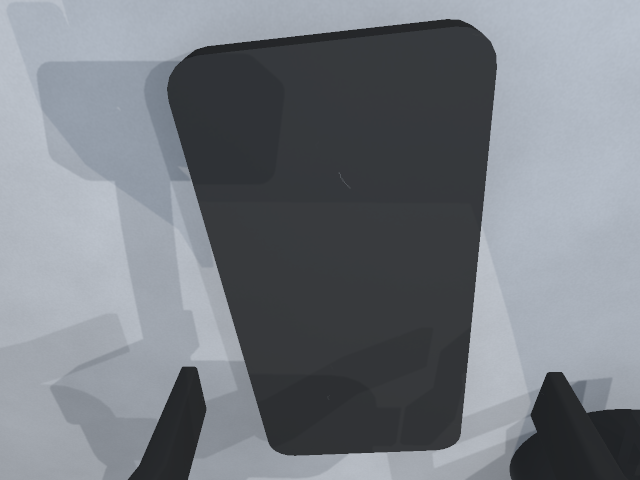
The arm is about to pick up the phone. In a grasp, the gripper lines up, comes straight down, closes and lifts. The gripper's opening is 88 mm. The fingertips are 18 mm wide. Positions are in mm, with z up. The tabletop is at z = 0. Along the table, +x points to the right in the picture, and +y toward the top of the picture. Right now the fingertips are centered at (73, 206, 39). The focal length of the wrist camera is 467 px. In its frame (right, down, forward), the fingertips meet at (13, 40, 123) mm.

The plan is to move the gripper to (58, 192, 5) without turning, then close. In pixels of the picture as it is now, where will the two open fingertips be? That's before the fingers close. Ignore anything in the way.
(186, 331) and (444, 335)

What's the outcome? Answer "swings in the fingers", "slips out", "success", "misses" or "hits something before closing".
hits something before closing

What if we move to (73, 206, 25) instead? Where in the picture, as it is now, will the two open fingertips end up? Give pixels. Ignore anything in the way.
(213, 349) and (519, 353)

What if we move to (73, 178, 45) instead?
(210, 470) and (520, 477)
